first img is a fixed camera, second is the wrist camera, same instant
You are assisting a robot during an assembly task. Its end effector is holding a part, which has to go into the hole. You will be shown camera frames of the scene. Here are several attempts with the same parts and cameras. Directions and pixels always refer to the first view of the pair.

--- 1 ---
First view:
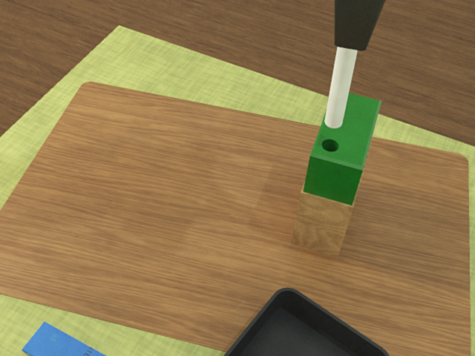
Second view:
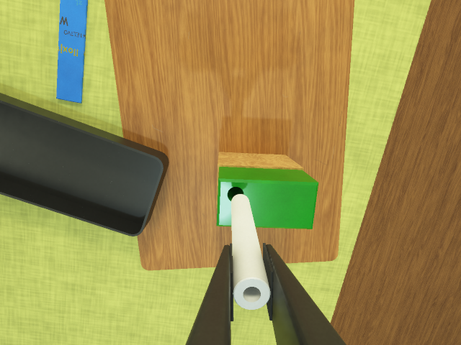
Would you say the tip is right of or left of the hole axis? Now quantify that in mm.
1 mm left

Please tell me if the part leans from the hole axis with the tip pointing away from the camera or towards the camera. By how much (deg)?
1.3° away
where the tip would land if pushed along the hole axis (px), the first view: (328, 142)

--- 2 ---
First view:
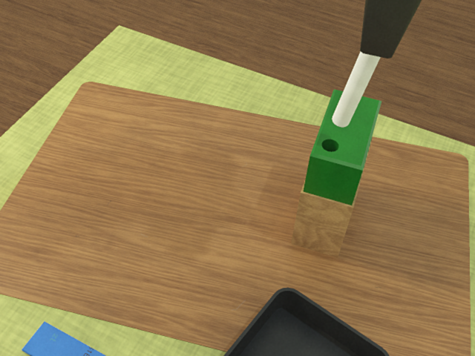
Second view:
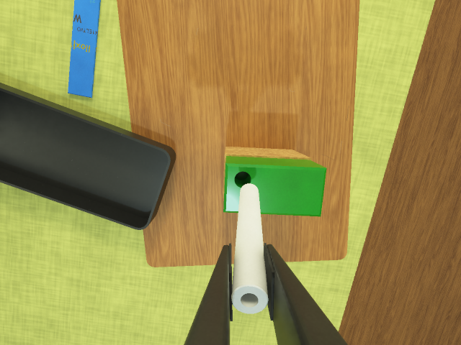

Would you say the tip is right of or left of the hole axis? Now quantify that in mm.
3 mm right

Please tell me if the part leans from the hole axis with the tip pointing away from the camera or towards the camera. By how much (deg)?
4.3° away
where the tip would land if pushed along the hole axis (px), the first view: (335, 143)

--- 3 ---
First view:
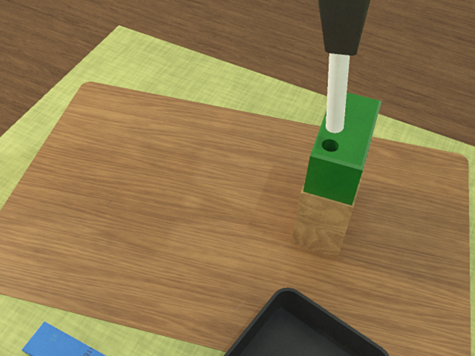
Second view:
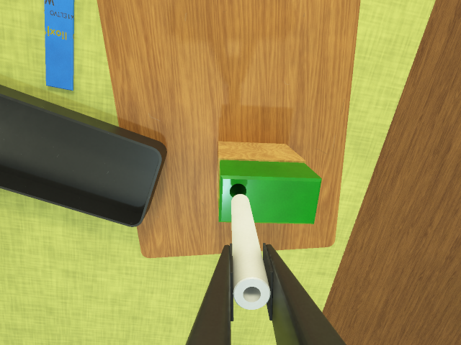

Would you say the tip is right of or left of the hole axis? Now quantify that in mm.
0 mm

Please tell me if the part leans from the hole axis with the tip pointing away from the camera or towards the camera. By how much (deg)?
2.3° away
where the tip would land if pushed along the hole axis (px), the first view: (330, 145)

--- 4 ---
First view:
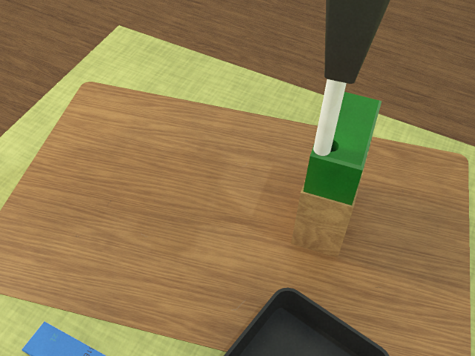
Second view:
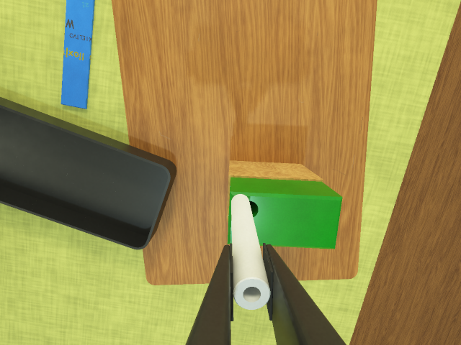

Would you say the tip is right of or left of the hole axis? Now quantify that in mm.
5 mm left

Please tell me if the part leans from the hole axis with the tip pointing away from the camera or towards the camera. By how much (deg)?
0.7° towards
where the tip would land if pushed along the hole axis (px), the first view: (321, 149)

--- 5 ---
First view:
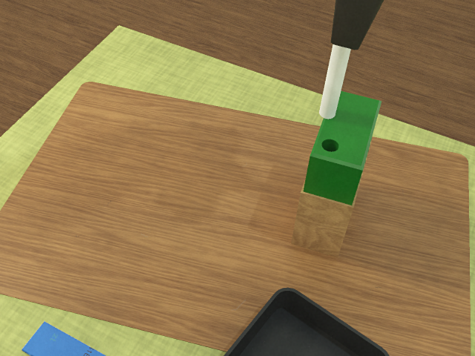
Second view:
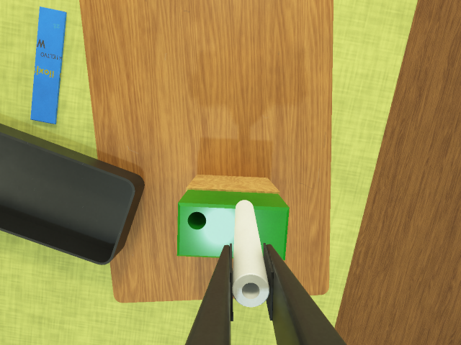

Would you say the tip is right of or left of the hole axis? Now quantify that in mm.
7 mm left

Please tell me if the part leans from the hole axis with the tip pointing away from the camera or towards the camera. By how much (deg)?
1.9° away
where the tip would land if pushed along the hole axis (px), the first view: (327, 113)

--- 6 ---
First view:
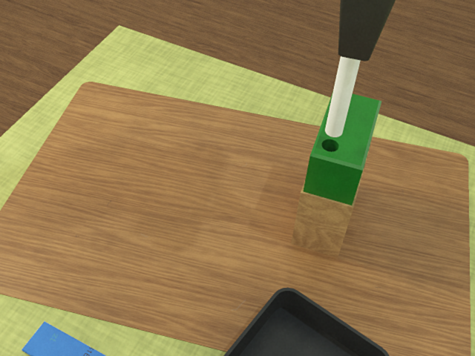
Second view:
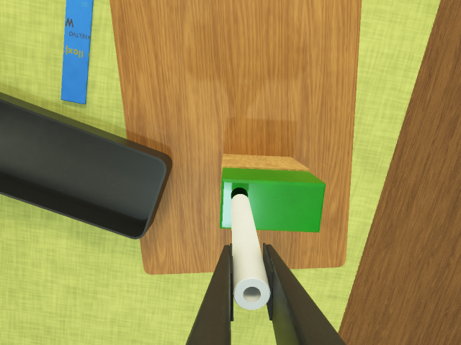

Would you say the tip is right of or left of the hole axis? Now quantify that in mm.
0 mm

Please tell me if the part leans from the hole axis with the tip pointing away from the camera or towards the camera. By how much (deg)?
0.0°
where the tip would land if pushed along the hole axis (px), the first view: (330, 145)
